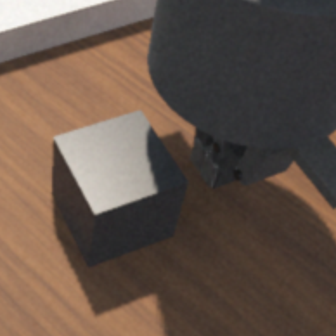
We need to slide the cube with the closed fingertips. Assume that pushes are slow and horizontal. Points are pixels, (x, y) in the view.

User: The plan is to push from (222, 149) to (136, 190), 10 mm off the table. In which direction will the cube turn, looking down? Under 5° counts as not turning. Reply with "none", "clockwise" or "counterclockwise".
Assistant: none
